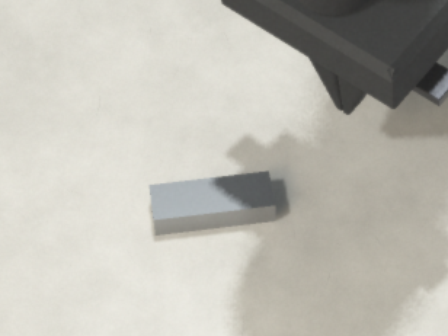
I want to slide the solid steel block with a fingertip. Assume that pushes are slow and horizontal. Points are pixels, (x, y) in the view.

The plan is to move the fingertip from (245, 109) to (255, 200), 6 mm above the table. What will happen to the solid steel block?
It slides, and turns clockwise by about 30° (seen from above).
